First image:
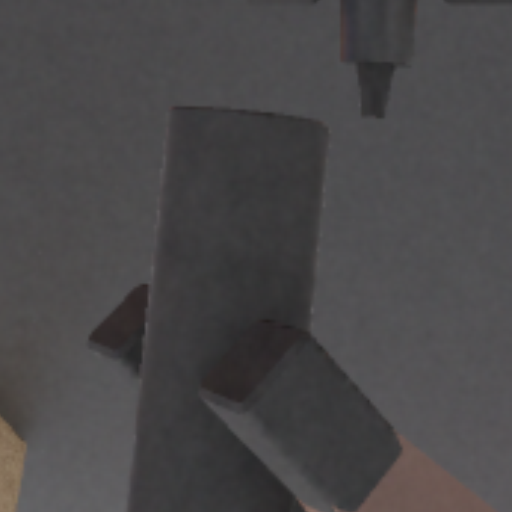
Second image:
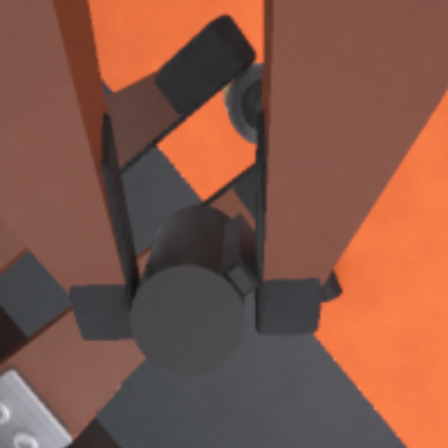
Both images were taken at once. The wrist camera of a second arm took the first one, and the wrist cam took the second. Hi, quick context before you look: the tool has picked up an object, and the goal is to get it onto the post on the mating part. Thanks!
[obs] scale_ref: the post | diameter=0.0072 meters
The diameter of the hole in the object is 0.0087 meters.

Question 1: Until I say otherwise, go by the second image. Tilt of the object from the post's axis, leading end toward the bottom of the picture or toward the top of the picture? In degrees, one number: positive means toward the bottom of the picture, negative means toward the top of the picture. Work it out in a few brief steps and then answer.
Leading end at (199, 250)
30 mm back along its center line: (188, 319)
If it were straight, that would be at (195, 300)
The difference has a component of 19.9 px toward the bottom of the picture
At about 9.05 px/mm, that's 19.9 / 9.05 = 2.2 mm
Its tail end leans asin(2.2 / 30) = 4° that way, so its leading end points toward the top of the picture
Final answer: -4
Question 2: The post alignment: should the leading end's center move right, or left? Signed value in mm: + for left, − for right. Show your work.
Leading end at (199, 250), post at (271, 109)
Gap along the axis ≈ 0.6 mm
Pushed straight on, it lands at (199, 249)
Its miss has a component of 71.5 px left
Scale that way ≈ 7.43 px/mm
Offset = 71.5 / 7.43 = 9.6 mm
Final answer: -9.6
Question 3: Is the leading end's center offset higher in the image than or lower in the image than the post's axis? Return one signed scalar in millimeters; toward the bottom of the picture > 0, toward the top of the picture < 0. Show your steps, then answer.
Leading end at (199, 250), post at (271, 109)
Gap along the axis ≈ 0.6 mm
Pushed straight on, it lands at (199, 249)
Its miss has a component of 140.6 px toward the bottom of the picture
Scale that way ≈ 7.72 px/mm
Offset = 140.6 / 7.72 = 18.2 mm
Final answer: 18.2
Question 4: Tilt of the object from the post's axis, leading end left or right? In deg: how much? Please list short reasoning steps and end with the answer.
Leading end at (199, 250)
30 mm back along its center line: (188, 319)
If it were straight, that would be at (195, 300)
The difference has a component of 7.6 px left
At about 9.18 px/mm, that's 7.6 / 9.18 = 0.8 mm
Its tail end leans asin(0.8 / 30) = 2° that way, so its leading end points right
Final answer: right, 2°
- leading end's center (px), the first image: (250, 116)
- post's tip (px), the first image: (373, 117)
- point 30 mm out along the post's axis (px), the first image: (355, 440)
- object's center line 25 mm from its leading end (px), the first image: (217, 441)
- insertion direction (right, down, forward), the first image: [0.05, -1.00, -0.02]
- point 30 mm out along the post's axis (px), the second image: (287, 121)
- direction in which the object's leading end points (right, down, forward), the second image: [0.01, -0.46, 0.89]
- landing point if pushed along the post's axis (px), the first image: (251, 108)
